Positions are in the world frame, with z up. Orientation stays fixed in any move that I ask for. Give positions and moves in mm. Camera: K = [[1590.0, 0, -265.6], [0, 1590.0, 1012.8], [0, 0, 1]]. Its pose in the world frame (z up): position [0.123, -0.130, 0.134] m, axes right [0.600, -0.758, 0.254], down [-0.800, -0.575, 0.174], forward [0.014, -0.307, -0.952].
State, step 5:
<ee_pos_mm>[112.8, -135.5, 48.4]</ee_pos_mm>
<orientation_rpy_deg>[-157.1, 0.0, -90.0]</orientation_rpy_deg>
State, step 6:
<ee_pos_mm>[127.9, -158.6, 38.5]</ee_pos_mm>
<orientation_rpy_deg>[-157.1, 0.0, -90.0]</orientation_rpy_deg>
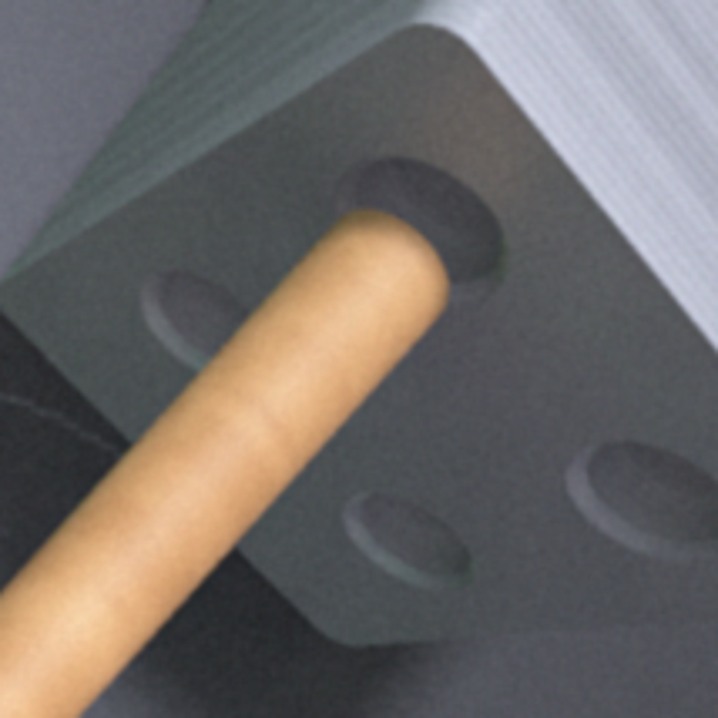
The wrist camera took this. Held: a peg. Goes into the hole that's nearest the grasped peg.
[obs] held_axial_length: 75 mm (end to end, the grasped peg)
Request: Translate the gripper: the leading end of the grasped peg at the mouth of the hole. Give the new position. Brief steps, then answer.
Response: Now at [127.9, -158.6, 38.5]
Move by [1.9, 0.2, 1.3]
x: 127.9 + 1.9 = 129.8
y: -158.6 + 0.2 = -158.4
z: 38.5 + 1.3 = 39.8
Answer: [129.8, -158.4, 39.8]
